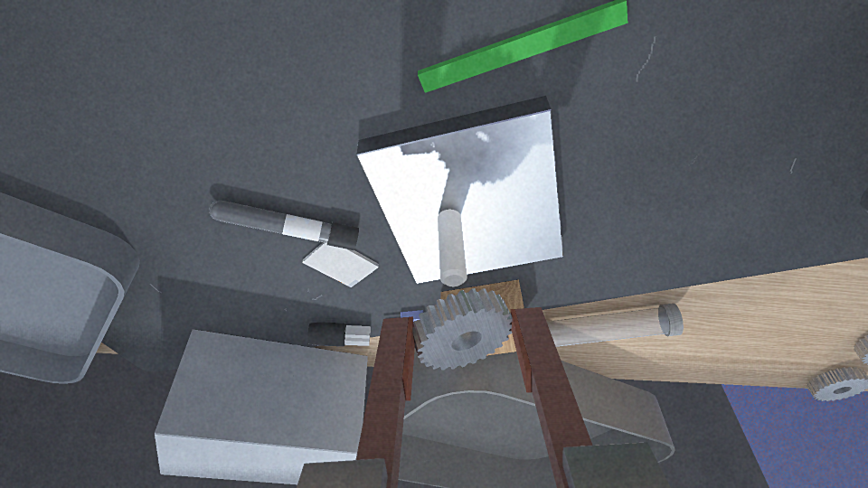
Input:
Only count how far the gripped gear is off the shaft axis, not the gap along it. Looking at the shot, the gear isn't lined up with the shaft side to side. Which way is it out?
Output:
Right
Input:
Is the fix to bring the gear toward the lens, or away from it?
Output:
Toward the lens, 8 mm.
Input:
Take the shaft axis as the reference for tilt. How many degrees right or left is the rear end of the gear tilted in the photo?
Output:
15° right.
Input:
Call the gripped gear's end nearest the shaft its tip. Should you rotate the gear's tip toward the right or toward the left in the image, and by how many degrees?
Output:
Toward the right, 15°
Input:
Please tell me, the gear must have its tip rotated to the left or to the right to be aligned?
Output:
To the right.
